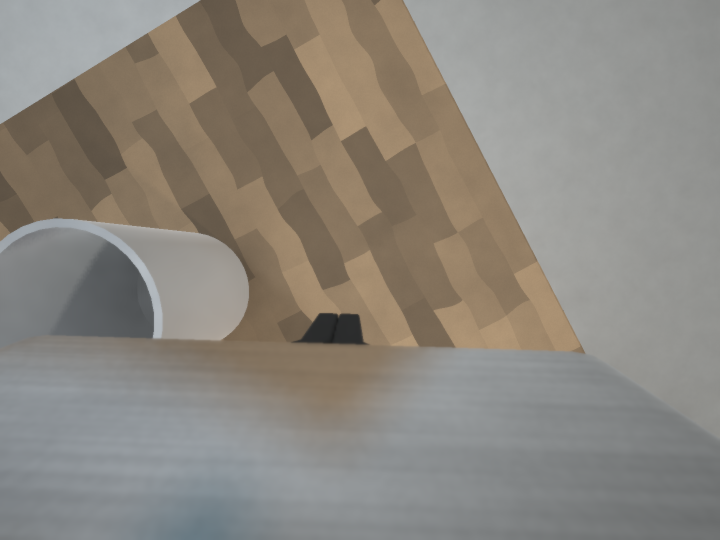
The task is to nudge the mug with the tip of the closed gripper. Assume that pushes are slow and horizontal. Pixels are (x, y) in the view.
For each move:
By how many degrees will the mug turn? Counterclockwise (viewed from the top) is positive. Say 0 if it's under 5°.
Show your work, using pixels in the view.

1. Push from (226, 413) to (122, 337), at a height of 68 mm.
Center of mass: (149, 306)
Looking along the push, its line passes 1 mm left of the center of mass.
That leaves almost no lever to turn it.
Answer: 0
